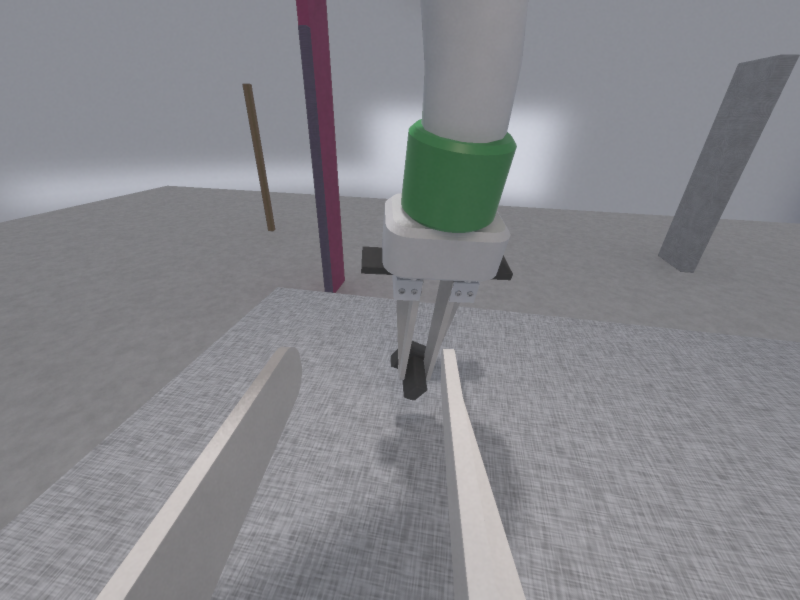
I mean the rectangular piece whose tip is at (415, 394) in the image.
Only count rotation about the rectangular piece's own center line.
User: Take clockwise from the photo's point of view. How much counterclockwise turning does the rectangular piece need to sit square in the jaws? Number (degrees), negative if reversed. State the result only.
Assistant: 27
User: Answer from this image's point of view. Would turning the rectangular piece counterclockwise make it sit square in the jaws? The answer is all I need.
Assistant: Yes
